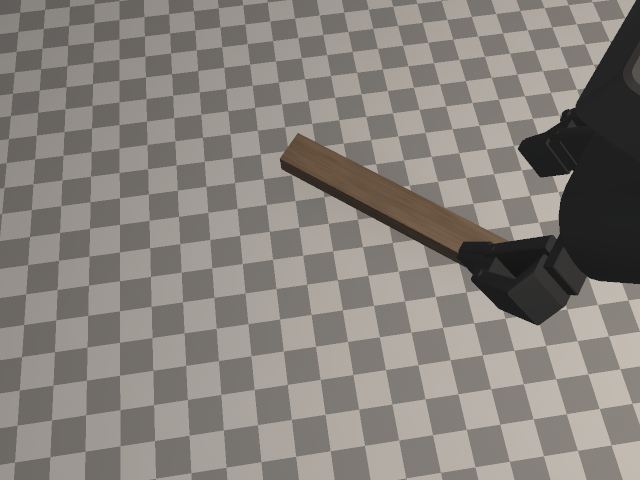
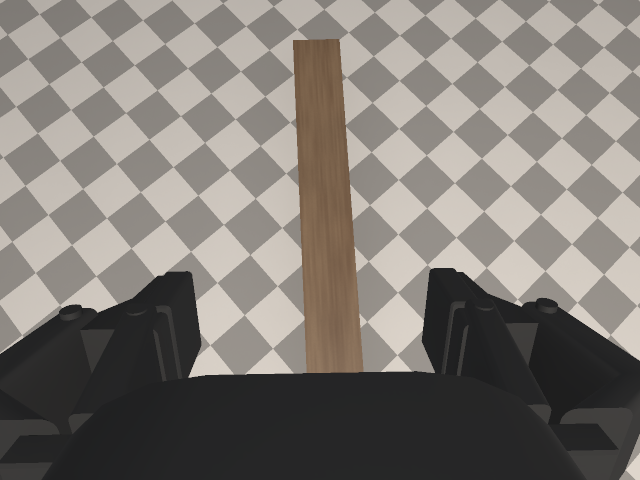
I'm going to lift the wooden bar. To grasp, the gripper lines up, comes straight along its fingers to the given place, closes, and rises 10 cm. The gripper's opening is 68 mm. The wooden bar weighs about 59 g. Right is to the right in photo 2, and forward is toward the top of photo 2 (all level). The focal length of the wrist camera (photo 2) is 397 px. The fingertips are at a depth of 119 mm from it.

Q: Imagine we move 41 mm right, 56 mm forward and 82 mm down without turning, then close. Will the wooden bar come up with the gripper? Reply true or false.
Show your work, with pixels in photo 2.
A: Open fingertips: (325, 212) and (452, 211)
Their height above the table: 13 mm
Way in: a finger hits the wooden bar at (313, 243).
Answer: false

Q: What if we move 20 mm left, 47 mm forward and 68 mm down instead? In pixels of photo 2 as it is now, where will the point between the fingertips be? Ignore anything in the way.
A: (272, 219)

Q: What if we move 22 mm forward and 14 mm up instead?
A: (312, 225)
